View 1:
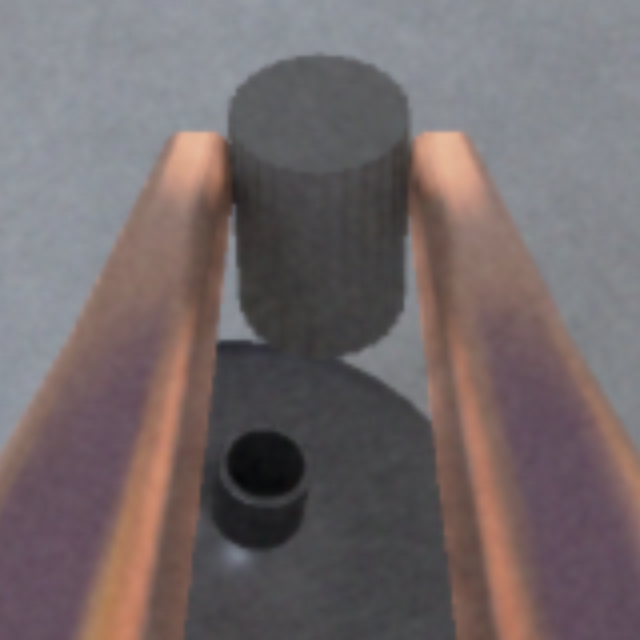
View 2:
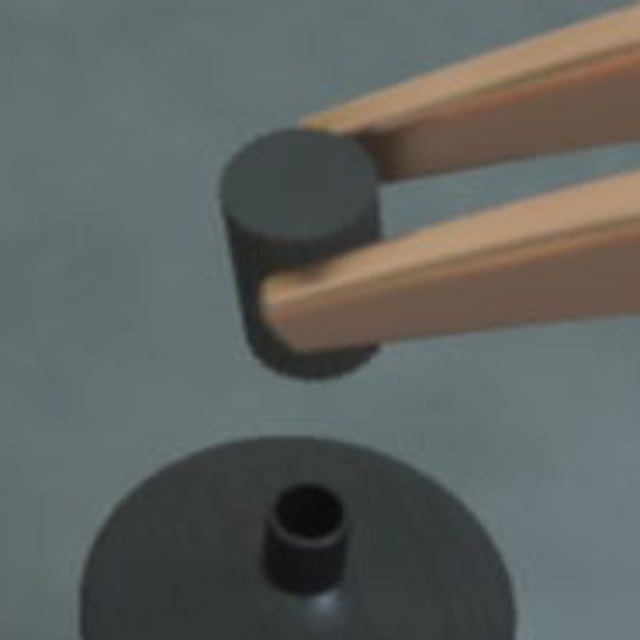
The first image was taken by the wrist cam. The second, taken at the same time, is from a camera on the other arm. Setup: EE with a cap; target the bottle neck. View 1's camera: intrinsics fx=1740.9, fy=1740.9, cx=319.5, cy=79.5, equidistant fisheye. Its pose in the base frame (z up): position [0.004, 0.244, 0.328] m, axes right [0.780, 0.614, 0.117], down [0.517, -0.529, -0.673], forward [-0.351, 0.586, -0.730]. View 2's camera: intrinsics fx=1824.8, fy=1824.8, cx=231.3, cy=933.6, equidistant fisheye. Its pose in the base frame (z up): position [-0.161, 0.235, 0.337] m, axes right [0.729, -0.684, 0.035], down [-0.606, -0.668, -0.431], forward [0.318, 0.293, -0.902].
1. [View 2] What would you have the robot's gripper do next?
Tilt the cap's top 8 degrees right and 7 degrees to the far side, pivoting on its bottom. Move the cap 1.6 mm right and 2.9 mm to the near side. Then push it straight on.
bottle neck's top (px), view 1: [265, 463]
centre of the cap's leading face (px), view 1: [321, 297]
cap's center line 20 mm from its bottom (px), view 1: [319, 150]
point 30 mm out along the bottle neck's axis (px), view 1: [292, 316]
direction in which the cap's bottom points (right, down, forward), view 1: [0.01, 0.77, 0.64]
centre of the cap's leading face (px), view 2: [316, 324]
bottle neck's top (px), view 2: [309, 511]
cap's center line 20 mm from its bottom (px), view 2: [301, 212]
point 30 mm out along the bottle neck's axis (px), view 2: [327, 351]
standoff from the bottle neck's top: 31.3 mm
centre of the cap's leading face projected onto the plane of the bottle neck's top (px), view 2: [299, 493]
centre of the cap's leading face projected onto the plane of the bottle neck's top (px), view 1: [289, 452]
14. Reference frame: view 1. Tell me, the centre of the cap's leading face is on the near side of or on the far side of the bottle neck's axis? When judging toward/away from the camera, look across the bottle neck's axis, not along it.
far side
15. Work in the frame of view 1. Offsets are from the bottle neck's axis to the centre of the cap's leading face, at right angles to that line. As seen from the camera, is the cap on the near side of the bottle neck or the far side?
far
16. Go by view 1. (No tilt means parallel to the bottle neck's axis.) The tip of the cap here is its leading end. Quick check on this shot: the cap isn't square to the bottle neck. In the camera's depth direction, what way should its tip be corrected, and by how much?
Away from the camera, 7°
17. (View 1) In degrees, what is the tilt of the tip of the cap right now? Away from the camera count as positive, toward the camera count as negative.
-7°
